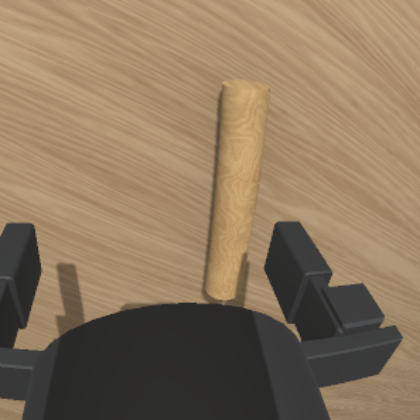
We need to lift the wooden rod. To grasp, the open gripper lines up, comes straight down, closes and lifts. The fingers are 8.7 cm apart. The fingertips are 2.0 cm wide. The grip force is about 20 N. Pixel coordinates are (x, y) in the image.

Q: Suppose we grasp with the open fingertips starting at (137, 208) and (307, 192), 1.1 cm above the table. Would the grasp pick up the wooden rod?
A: Yes.
